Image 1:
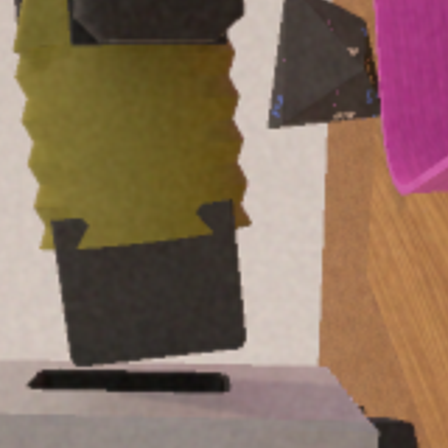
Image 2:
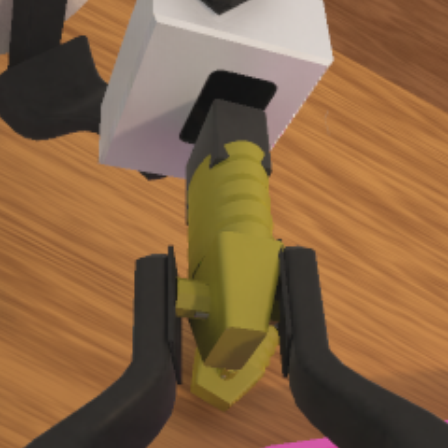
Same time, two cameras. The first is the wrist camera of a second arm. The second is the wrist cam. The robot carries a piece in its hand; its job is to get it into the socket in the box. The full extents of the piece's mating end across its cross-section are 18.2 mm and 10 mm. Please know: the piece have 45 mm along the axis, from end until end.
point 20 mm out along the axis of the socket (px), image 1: (133, 189)
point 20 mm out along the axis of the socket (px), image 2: (232, 204)
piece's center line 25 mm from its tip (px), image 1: (130, 107)
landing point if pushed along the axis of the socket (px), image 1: (159, 380)
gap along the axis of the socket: 3 mm
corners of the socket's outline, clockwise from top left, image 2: (214, 70), (277, 85), (236, 151), (179, 139)

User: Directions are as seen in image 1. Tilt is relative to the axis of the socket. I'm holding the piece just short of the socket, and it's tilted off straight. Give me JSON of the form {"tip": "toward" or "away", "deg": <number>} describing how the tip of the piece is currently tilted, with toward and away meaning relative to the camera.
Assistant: {"tip": "away", "deg": 4}

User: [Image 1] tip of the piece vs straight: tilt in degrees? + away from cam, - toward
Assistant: +4°
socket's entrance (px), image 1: (131, 380)
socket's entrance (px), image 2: (226, 113)

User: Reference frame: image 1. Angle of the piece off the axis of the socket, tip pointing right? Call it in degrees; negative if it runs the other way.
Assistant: +8

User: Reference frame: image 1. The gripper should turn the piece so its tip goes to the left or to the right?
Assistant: So the tip goes to the left.
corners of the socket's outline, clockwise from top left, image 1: (44, 369), (224, 373), (227, 392), (28, 388)
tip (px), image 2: (224, 138)

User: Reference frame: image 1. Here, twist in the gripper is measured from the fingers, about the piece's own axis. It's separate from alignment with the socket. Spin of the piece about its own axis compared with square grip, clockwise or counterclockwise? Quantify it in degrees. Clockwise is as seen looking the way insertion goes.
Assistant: clockwise, 21 deg

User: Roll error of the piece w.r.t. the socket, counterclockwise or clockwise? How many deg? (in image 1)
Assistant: counterclockwise, 2 deg

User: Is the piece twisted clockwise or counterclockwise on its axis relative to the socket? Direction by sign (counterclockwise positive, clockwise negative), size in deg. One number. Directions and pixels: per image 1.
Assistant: +2

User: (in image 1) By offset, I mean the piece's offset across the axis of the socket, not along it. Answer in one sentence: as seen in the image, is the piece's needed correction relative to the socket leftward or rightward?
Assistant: Its needed correction is leftward.

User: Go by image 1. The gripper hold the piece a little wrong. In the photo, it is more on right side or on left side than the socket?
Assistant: Right side
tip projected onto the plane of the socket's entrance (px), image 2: (223, 124)
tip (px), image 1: (159, 348)

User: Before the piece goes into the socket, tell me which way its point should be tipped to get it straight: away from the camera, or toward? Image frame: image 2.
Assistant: Toward
